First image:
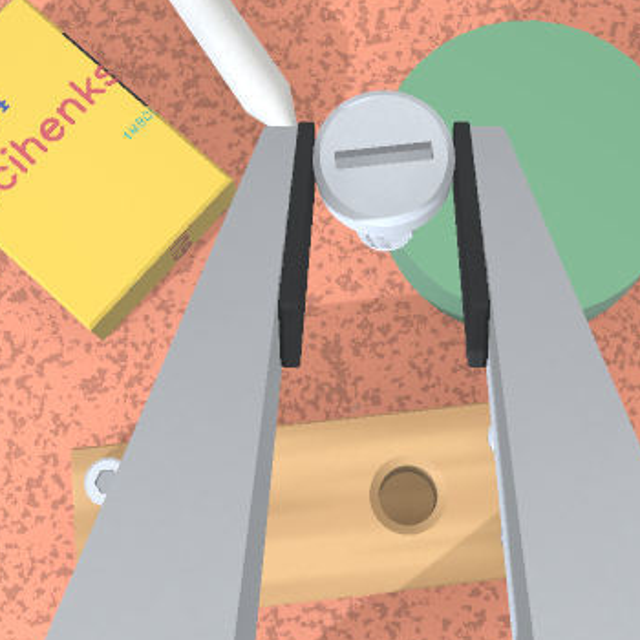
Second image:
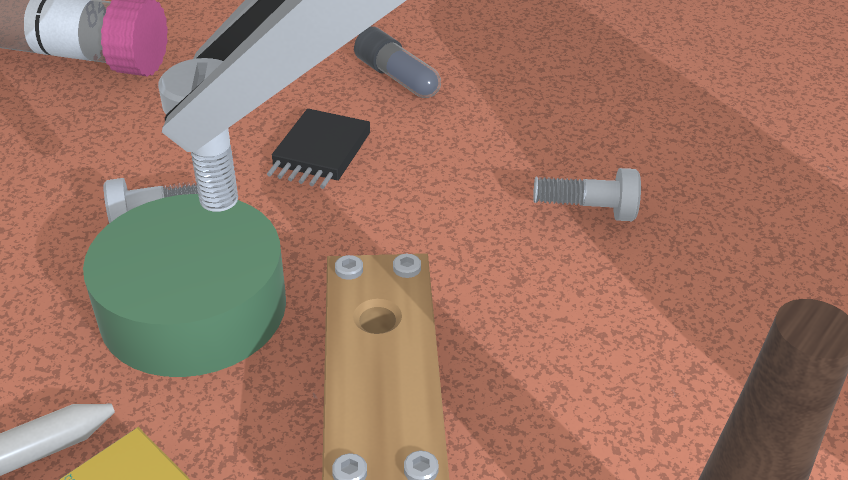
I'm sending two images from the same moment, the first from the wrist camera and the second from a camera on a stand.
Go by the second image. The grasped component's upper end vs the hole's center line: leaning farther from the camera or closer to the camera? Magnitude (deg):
0 degrees
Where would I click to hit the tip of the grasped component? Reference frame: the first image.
(385, 221)
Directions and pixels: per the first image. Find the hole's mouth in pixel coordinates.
(408, 494)
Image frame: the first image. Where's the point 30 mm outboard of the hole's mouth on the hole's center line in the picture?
(411, 482)
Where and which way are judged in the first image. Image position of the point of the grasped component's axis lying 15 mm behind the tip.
(384, 190)
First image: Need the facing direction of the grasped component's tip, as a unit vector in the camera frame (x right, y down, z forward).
[0.00, 0.28, 0.96]
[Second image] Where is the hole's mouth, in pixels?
(377, 315)
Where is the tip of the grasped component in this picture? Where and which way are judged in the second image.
(219, 200)
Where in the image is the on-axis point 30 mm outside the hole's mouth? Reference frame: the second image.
(375, 217)
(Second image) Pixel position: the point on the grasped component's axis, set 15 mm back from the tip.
(209, 140)
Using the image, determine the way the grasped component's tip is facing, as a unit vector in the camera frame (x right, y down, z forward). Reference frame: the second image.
[-0.02, 0.75, 0.66]
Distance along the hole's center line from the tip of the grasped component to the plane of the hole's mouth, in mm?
35.4 mm
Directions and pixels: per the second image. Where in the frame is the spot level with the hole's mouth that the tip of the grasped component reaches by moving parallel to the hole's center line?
(238, 319)
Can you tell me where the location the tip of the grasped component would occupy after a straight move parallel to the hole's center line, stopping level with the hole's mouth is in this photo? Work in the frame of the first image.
(385, 278)
